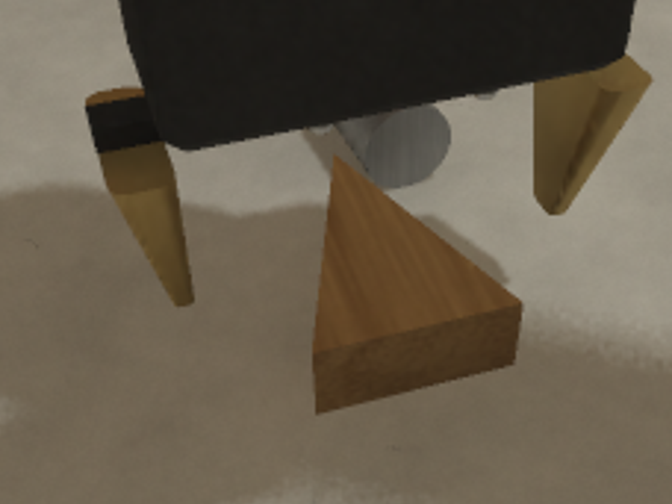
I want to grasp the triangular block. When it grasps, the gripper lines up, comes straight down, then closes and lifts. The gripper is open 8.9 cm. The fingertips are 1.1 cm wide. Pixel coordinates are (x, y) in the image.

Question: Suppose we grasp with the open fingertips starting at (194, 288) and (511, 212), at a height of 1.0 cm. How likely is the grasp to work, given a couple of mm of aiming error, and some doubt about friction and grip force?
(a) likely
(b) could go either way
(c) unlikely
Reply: a
